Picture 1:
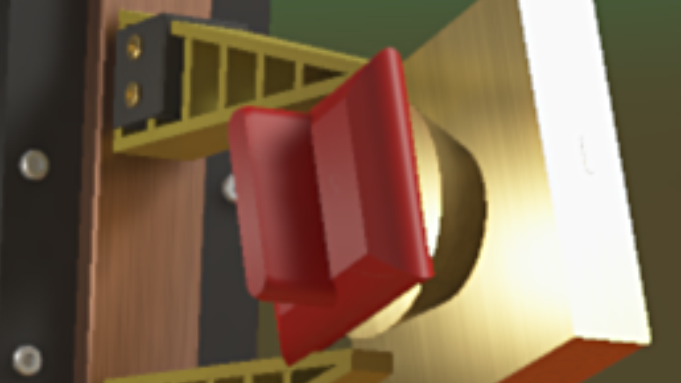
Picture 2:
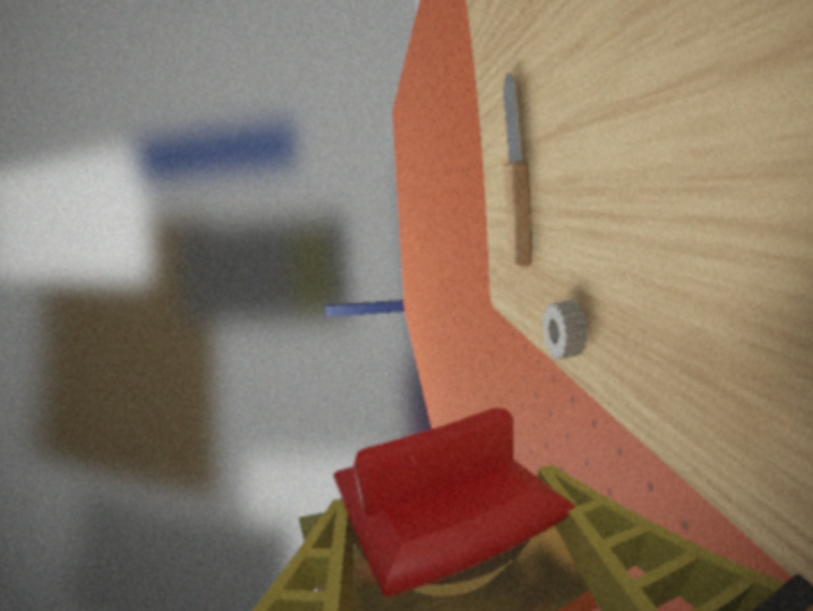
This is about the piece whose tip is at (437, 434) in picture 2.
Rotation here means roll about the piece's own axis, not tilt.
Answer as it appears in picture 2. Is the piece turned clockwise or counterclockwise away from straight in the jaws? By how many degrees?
counterclockwise, 17 deg

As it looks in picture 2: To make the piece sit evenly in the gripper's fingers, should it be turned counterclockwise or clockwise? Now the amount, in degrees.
clockwise, 17 deg

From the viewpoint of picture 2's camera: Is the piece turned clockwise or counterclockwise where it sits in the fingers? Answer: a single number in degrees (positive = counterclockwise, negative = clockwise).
17
